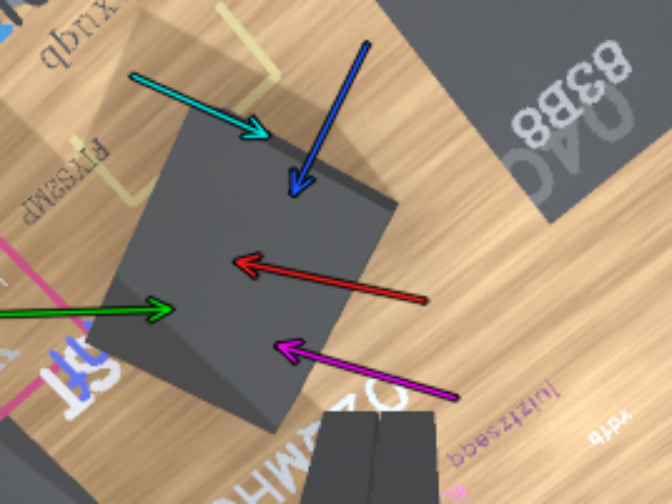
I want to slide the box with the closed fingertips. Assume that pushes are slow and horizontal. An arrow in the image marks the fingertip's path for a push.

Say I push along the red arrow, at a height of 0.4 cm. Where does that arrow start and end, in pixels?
From (424, 300) to (237, 261)

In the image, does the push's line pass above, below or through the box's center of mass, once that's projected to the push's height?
Through it

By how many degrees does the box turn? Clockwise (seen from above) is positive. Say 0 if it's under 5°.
0
